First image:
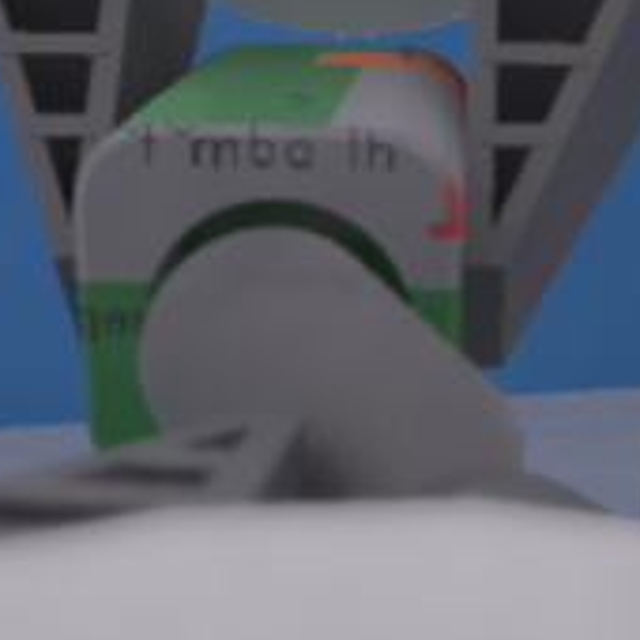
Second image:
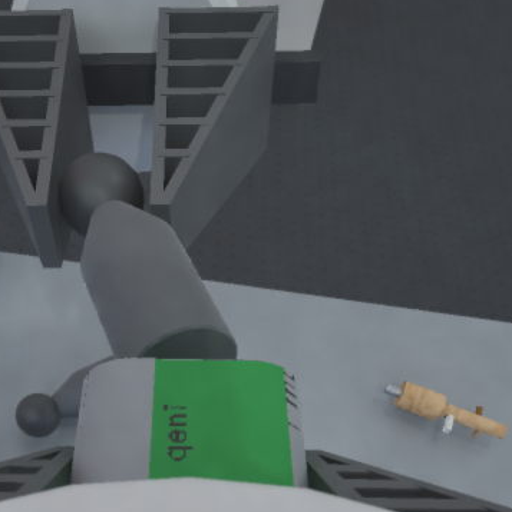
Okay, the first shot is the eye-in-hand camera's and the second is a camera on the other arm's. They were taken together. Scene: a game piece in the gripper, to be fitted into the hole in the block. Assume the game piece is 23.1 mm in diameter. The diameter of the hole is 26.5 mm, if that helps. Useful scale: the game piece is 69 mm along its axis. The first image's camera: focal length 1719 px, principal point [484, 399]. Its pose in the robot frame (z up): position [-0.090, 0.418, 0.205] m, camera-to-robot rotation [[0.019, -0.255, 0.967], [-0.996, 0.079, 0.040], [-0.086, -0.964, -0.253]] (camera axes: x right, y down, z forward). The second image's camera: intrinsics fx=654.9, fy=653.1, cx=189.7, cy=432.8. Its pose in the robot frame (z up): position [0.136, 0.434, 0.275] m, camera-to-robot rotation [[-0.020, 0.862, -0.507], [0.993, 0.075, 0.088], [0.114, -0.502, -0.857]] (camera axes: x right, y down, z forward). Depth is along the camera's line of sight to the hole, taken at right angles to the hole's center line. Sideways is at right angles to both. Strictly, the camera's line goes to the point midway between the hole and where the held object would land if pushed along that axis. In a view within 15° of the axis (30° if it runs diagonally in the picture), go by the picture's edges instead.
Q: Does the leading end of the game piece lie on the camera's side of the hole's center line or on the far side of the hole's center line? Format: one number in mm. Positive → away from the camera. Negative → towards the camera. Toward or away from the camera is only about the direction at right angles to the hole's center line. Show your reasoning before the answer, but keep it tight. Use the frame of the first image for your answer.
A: The first image: leading end at [266, 351], hole at [279, 332]
The second image: leading end at [183, 370], hole at [184, 425]
Let g be the gap along the axis, d the offset away from the first image's camera, and s the offset to the right in the first image
s ≈ -0.4 mm
In the first image it looks 2.0 mm out along the axis: 0.31 g + 0.95 d = 2.0
In the second image it looks 10.8 mm out along the axis: 0.82 g - 0.52 d - 0.24 s = 10.8
Solving: g = 11.9 mm, d = -1.8 mm
Answer: -1.8
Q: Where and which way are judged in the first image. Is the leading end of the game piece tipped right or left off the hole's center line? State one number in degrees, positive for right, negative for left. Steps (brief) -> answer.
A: Leading end at [266, 351]
30 mm back along its center line: [359, 469]
If it were straight, that would be at [211, 470]
The difference has a component of 134.6 px right
At about 13.51 px/mm, that's 134.6 / 13.51 = 10.0 mm
Its back end leans asin(10.0 / 30) = 19° that way, so its leading end points left
Answer: -19
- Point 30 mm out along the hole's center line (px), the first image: [232, 437]
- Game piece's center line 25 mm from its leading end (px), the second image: [144, 287]
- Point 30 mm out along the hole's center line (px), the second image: [186, 310]
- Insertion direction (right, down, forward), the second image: [-0.01, 0.83, -0.56]
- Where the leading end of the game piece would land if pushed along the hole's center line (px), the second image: [182, 420]
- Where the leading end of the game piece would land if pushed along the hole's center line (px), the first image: [282, 315]
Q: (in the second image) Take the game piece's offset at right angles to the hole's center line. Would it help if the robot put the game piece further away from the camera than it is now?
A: Yes
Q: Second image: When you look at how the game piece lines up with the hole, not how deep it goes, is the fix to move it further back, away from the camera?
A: Yes
